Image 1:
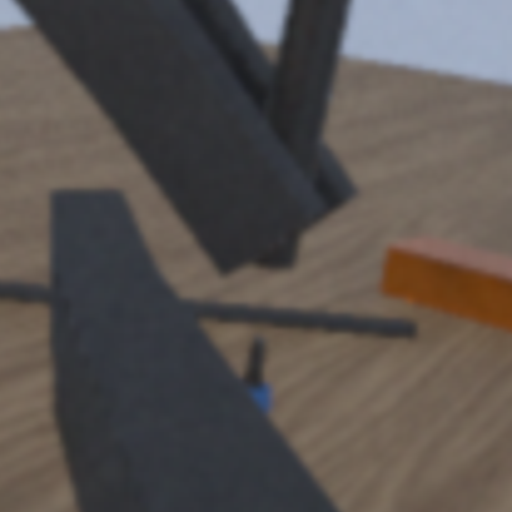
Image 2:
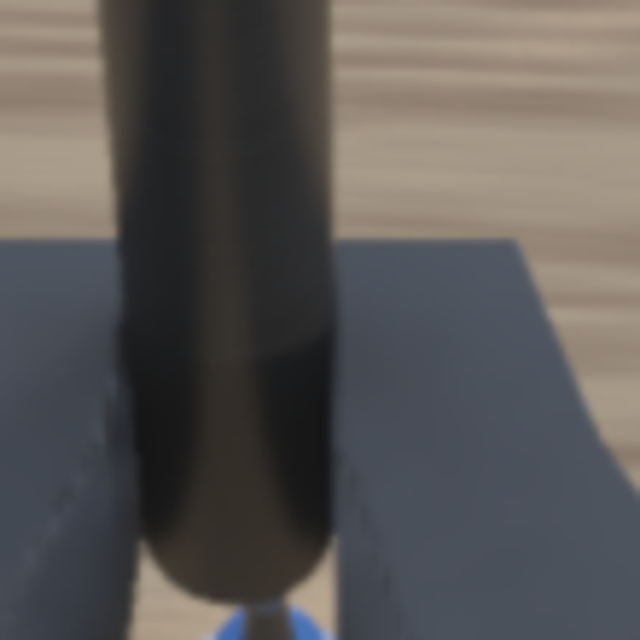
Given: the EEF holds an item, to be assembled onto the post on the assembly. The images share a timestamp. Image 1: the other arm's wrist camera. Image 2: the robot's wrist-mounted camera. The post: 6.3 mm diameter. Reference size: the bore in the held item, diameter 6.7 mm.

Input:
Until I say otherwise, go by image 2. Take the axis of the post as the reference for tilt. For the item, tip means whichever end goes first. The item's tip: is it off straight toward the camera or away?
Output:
Toward, by 3°.
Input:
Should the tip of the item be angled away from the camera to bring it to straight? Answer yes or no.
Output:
yes
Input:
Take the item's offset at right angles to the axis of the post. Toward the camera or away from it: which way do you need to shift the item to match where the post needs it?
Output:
Away
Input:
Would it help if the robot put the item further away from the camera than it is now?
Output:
Yes
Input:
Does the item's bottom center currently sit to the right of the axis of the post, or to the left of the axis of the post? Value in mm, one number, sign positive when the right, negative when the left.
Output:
-1.2
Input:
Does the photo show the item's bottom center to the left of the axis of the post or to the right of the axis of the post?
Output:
Left
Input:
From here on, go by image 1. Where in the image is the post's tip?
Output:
(259, 338)
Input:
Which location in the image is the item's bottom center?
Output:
(264, 262)
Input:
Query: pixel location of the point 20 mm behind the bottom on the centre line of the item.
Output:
(293, 124)
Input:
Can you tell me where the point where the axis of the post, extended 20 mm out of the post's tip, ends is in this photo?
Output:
(280, 200)
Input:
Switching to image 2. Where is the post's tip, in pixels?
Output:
(267, 596)
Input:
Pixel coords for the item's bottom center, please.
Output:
(238, 524)
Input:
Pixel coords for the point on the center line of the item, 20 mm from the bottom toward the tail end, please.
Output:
(227, 288)
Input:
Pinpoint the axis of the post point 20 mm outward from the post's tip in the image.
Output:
(259, 405)
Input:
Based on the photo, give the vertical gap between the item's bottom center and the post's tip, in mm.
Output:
10.7 mm
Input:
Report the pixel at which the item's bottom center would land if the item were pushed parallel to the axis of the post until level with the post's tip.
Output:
(243, 620)
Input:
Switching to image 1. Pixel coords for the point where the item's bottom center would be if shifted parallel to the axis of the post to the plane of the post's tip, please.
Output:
(253, 334)
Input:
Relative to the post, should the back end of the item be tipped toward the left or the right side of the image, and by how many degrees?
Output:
Toward the left side, 3 degrees
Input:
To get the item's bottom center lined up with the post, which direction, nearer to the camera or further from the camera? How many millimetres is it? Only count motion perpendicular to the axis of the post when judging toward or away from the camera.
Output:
Nearer, 1.4 mm
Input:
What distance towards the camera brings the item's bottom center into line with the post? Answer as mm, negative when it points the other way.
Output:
1.4
